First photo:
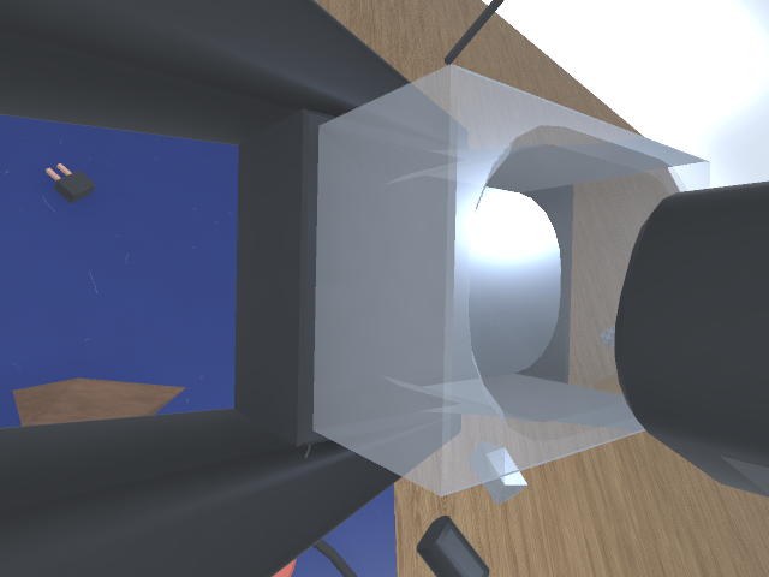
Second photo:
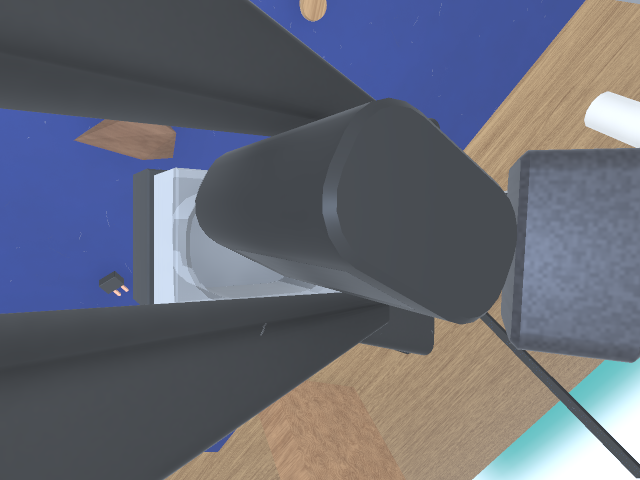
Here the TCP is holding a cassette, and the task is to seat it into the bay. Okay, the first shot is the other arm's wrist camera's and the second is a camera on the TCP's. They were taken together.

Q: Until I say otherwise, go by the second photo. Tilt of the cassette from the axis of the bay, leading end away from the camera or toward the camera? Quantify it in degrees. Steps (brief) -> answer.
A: Leading end at [270, 217]
30 mm back along its center line: [359, 219]
If it were straight, that would be at [363, 217]
The difference has a component of 3.8 px toward the camera
At about 5.26 px/mm, that's 3.8 / 5.26 = 0.7 mm
Its back end leans asin(0.7 / 30) = 1° that way, so its leading end points away from the camera
Final answer: 1 degree away
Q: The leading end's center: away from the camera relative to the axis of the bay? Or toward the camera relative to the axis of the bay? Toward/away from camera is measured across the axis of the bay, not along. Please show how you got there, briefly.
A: The second photo: leading end at [270, 217], bay at [272, 243]
The first photo: leading end at [698, 350], bay at [613, 285]
Let g be the gap along the axis, d the offset away from the second photo's camera, and s the offset downward in the second photo
s ≈ -5.5 mm
In the second photo it looks -1.0 mm out along the axis: 0.46 g + 0.88 d + 0.06 s = -1.0
In the first photo it looks 7.1 mm out along the axis: 0.88 g - 0.48 d + 0.02 s = 7.1
Solving: g = 6.1 mm, d = -3.9 mm
Final answer: Toward
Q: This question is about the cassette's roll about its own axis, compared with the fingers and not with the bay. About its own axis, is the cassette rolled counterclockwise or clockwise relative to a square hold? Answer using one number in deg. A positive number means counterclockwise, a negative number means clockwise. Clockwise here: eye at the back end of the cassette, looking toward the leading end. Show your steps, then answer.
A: Across its leading end, its midline runs from [252, 255] to [287, 180]
Square in the fingers, that would run from [269, 259] to [270, 175]
So it's rolled about 26° clockwise
Final answer: -26
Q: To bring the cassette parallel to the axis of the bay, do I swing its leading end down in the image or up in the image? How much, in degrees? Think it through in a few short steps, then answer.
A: Leading end at [270, 217]
30 mm back along its center line: [359, 219]
If it were straight, that would be at [363, 217]
The difference has a component of 1.9 px down in the image
At about 6.77 px/mm, that's 1.9 / 6.77 = 0.3 mm
Its back end leans asin(0.3 / 30) = 1° that way, so its leading end points up in the image
Final answer: 1 degree down
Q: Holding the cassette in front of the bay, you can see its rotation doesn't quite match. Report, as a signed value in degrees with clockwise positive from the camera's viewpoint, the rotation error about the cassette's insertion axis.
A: +26 degrees
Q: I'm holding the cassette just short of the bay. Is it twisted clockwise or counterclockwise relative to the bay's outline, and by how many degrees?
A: Clockwise, 26 degrees.
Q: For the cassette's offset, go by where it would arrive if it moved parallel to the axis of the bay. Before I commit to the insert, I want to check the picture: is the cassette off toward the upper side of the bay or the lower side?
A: It's off toward the upper side in the picture.
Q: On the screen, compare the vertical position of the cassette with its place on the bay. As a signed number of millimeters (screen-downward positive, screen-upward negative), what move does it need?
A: +5.5 mm
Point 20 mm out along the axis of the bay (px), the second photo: [322, 248]
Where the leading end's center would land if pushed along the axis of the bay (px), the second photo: [257, 217]
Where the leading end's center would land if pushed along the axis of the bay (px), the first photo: [631, 343]
